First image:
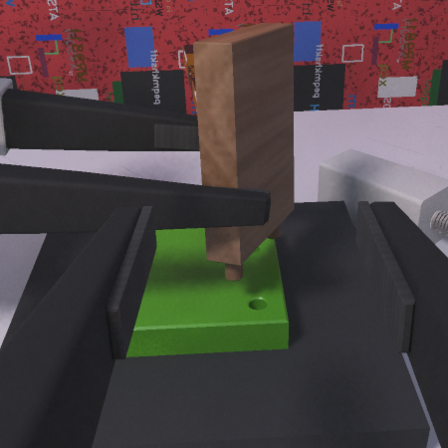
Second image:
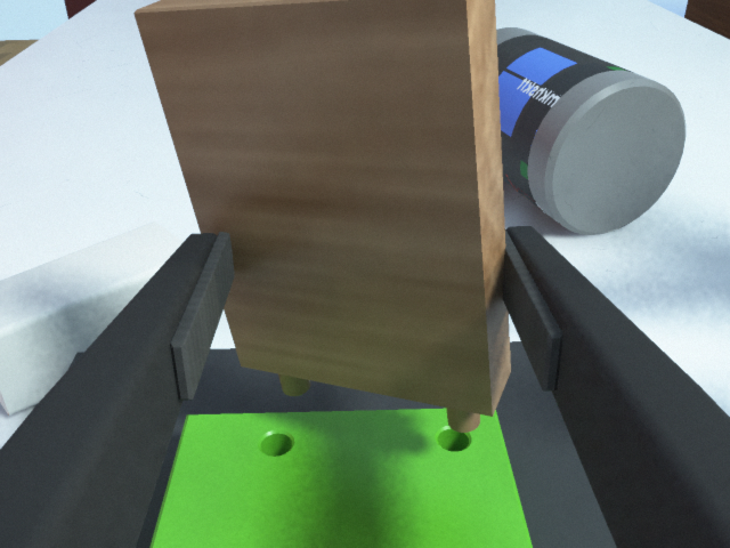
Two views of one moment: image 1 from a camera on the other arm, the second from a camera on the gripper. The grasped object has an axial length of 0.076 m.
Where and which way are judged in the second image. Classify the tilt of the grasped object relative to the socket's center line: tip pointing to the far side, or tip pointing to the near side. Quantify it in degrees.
far side, 1°
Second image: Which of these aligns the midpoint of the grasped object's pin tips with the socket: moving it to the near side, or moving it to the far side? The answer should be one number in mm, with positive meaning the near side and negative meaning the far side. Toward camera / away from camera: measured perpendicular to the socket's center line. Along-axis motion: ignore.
0.0
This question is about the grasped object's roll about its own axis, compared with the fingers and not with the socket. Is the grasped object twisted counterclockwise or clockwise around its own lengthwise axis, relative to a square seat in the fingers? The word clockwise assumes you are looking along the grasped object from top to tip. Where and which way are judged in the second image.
clockwise
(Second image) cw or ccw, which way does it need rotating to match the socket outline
ccw
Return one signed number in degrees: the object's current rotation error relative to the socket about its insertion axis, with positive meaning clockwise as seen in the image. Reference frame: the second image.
26
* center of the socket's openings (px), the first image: [254, 273]
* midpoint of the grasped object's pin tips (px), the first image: [254, 255]
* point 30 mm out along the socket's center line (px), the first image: [253, 201]
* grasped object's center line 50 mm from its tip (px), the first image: [250, 116]
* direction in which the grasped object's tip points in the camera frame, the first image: [0.02, 0.91, 0.42]
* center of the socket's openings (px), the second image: [364, 440]
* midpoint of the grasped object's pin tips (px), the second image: [376, 404]
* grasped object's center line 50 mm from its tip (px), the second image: [333, 166]
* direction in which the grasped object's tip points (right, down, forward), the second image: [0.14, 0.84, 0.52]
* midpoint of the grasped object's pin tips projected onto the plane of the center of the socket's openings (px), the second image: [376, 440]
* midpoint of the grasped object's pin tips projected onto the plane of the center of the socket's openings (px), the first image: [255, 277]
